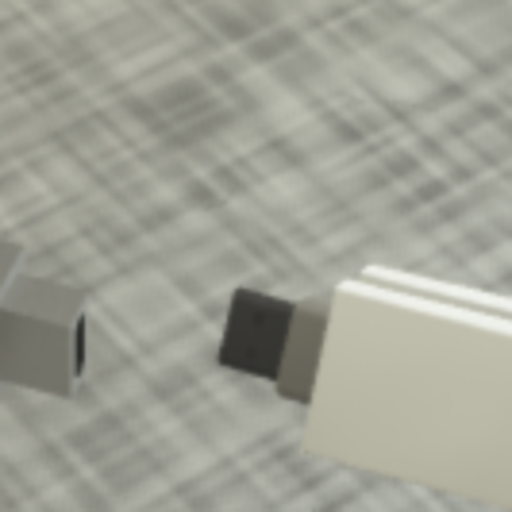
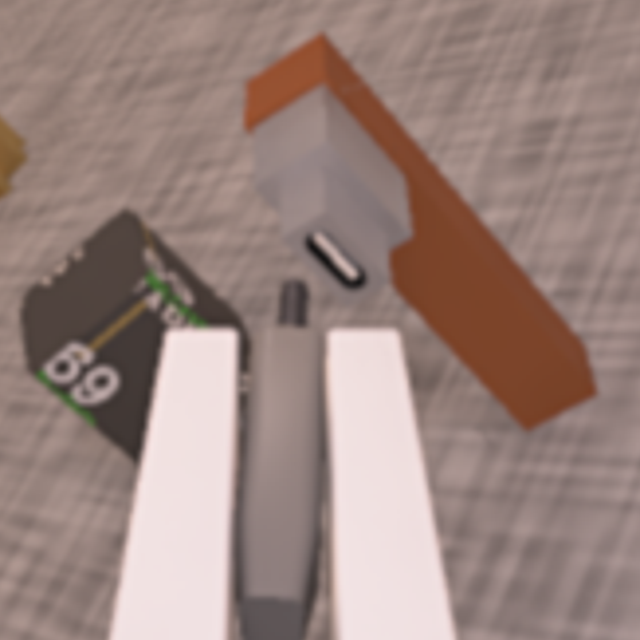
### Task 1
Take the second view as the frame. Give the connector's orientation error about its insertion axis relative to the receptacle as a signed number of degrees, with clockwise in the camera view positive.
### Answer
37°

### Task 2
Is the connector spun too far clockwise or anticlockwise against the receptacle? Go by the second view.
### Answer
clockwise

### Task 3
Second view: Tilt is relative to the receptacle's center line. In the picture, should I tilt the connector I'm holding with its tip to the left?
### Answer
Yes

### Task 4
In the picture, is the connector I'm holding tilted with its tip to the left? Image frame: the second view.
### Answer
No

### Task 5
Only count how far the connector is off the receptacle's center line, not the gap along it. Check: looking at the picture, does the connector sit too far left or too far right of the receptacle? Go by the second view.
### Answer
Too far left

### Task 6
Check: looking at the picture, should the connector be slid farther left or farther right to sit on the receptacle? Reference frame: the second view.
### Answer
Farther right

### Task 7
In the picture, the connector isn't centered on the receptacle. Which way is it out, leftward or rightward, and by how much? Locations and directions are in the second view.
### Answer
Leftward, 4.0 mm

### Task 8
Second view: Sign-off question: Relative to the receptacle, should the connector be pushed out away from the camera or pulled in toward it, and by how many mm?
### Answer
Out away from the camera, 7.2 mm
